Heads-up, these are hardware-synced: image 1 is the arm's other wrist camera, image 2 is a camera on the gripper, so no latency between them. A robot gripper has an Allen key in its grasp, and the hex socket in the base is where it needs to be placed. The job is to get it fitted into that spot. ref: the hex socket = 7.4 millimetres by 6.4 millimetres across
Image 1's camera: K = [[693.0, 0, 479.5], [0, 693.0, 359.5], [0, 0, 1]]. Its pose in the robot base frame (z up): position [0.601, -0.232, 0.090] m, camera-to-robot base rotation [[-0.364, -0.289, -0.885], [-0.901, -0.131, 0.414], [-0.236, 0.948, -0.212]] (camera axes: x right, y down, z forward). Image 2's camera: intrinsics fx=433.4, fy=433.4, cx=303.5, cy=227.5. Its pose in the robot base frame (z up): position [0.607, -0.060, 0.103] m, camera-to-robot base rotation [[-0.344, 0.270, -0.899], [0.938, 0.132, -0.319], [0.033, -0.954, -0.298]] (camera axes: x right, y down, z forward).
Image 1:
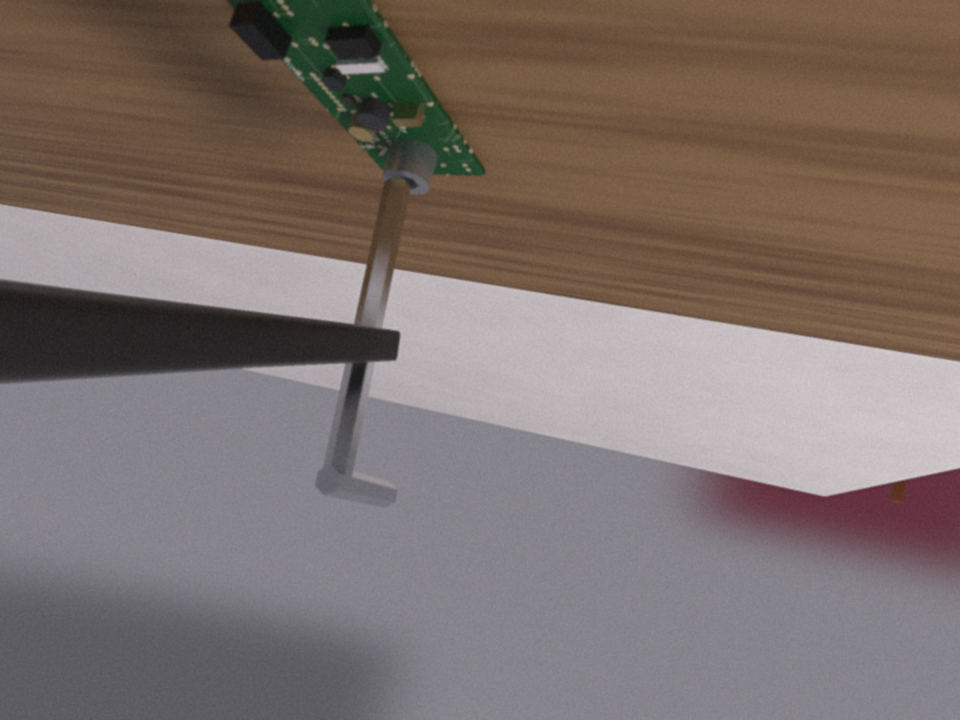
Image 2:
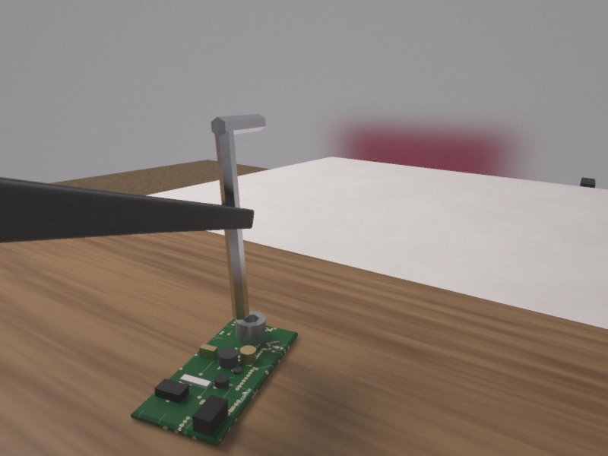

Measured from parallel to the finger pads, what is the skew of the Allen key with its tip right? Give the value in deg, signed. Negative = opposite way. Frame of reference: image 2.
+5
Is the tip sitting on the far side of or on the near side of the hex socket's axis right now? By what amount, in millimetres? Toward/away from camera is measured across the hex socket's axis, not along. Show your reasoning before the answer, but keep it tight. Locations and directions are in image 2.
Image 2: tip at (241, 316), hex socket at (250, 318)
Image 1: tip at (397, 182), hex socket at (405, 182)
Let g be the gap along the axis, d the offset away from image 2's camera, and s the offset to the right in image 2
s ≈ -3.8 mm
In image 2 it looks 0.8 mm out along the axis: 0.87 g + 0.49 d + 0.01 s = 0.8
In image 1 it looks -1.8 mm across the axis (right is positive): 0.89 d - 0.46 s = -1.8
Solving: g = 3.2 mm, d = -4.0 mm
Answer: 4.0 mm to the near side
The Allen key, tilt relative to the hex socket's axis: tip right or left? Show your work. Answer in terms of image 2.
Tip at (241, 316)
50 mm back along its center line: (230, 195)
If it were straight, that would be at (239, 196)
The difference has a component of 10.0 px left
At about 2.72 px/mm, that's 10.0 / 2.72 = 3.7 mm
Its tail end leans asin(3.7 / 50) = 4° that way, so its tip points right
Answer: right
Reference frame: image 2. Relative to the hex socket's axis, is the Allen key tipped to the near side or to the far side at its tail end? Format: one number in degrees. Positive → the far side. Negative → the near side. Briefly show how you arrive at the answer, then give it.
If it were straight, the Allen key would be seen about 61° from end-on
It's seen about 64° from end-on
Its tail end leans 64 - 61 = 3° to the far side, so its tip points to the near side
Answer: +3
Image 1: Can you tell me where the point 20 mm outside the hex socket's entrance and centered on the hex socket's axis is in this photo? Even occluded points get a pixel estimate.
(385, 252)
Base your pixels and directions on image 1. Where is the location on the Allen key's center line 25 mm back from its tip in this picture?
(378, 274)
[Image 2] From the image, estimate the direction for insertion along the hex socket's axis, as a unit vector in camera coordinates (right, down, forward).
[-0.03, 0.95, 0.30]
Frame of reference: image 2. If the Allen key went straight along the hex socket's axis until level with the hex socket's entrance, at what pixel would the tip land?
(241, 323)
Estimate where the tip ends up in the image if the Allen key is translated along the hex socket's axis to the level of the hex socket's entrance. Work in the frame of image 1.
(401, 171)
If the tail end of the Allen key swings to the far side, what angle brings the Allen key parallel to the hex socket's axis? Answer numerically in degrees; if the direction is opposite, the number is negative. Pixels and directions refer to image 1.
+3
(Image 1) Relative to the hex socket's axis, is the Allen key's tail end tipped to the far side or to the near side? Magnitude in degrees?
3° to the near side
